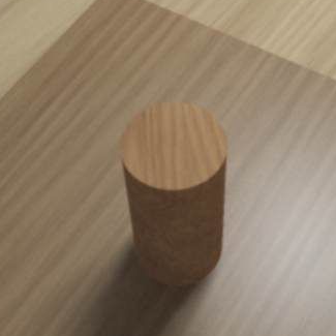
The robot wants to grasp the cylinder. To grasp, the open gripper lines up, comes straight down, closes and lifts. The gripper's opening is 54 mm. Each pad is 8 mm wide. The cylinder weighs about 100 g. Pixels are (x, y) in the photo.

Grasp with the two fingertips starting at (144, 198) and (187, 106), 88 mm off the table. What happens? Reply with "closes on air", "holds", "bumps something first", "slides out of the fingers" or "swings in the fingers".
holds
